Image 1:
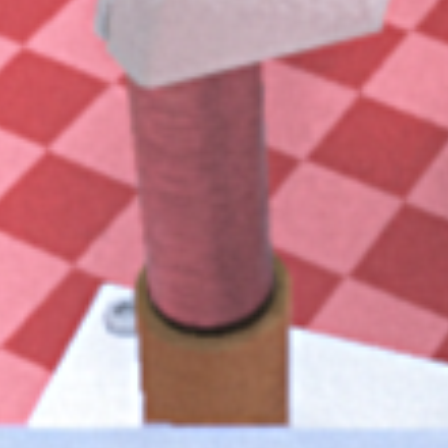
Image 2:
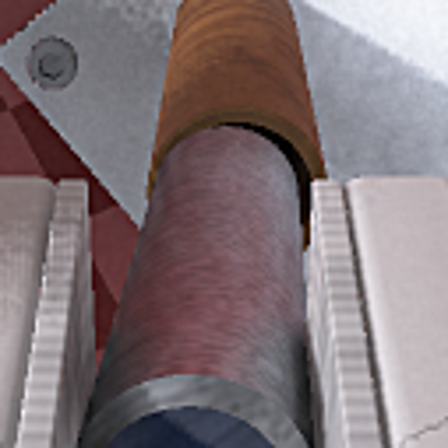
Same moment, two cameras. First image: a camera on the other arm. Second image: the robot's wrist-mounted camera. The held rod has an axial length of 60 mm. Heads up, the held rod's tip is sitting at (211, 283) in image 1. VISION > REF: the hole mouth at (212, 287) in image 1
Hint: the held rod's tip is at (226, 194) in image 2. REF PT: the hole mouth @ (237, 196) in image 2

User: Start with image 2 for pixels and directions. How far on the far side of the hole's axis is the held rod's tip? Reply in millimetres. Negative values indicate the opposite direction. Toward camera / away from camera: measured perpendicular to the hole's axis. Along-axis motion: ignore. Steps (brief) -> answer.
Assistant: Image 2: tip at (226, 194), hole at (237, 196)
Image 1: tip at (211, 283), hole at (212, 287)
Let g be the gap along the axis, d the offset away from image 2's camera, and s the offset to the right in image 2
s ≈ -0.9 mm
In image 2 it looks -0.1 mm out along the axis: 0.29 g + 0.96 d + 0.01 s = -0.1
In image 1 it looks 0.4 mm out along the axis: 0.68 g + 0.37 d + 0.64 s = 0.4
Solving: g = 1.8 mm, d = -0.6 mm
Answer: -0.6
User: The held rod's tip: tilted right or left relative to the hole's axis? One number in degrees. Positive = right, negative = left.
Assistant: +1
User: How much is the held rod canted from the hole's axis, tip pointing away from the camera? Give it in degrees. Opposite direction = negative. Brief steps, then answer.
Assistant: If it were straight, the held rod would be seen about 17° from end-on
It's seen about 14° from end-on
Its back end leans 17 - 14 = 3° towards the camera, so its tip points away from the camera
Answer: +3
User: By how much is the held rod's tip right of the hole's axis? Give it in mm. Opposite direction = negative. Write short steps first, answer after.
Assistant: Tip at (226, 194), hole at (237, 196)
Gap along the axis ≈ 1.9 mm
Pushed straight in, it lands at (226, 188)
Its miss has a component of 11.2 px left
Scale that way ≈ 11.82 px/mm
Offset = 11.2 / 11.82 = 0.9 mm
Answer: -0.9
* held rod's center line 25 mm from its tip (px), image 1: (196, 99)
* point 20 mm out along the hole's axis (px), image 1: (207, 137)
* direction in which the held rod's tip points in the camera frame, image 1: [-0.02, 0.78, 0.63]
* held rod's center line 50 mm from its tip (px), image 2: (200, 420)
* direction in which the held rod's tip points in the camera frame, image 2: [0.04, -0.37, 0.93]
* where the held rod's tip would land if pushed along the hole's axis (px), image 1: (211, 296)
